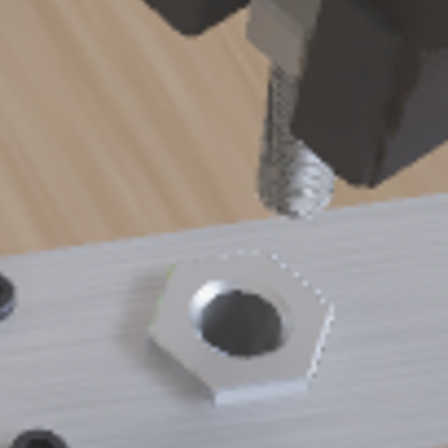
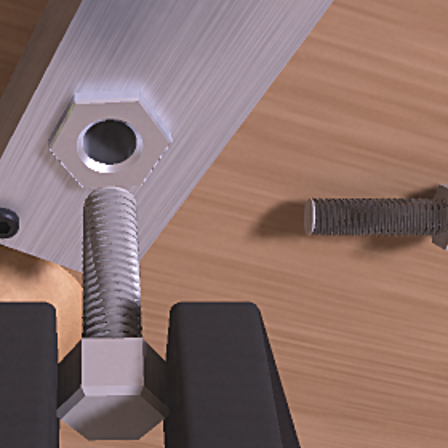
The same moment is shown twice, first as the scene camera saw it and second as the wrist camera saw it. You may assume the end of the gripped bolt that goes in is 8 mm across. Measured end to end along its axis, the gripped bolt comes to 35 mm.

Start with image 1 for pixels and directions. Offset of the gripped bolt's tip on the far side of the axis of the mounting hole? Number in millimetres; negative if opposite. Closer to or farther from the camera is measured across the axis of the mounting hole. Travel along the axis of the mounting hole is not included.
3

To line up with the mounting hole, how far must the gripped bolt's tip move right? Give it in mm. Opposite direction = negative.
-2

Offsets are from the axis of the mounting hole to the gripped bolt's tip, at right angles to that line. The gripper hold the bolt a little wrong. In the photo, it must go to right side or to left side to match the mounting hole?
Left side
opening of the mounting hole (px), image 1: (241, 318)
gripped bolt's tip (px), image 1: (294, 189)
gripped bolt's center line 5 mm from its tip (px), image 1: (298, 161)
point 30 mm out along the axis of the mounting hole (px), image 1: (287, 135)
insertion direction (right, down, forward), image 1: [0.04, 0.56, 0.83]
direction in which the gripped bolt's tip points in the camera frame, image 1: [0.13, 0.50, 0.86]
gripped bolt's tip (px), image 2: (110, 204)
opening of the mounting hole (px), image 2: (109, 146)
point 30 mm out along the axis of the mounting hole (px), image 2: (112, 277)
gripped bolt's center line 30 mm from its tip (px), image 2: (112, 381)
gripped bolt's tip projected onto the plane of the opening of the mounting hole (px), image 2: (109, 128)
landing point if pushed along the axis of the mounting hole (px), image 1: (265, 301)
